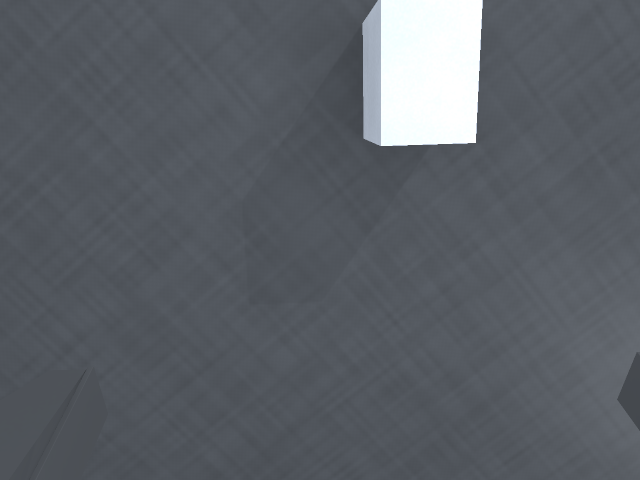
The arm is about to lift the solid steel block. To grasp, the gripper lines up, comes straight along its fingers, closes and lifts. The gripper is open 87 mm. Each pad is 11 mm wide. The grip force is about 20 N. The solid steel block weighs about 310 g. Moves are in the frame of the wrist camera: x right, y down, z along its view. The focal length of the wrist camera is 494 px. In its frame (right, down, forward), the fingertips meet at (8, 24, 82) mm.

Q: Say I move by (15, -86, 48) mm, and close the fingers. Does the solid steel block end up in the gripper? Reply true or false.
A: true

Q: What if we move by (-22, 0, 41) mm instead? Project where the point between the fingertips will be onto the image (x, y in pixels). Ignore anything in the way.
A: (264, 335)
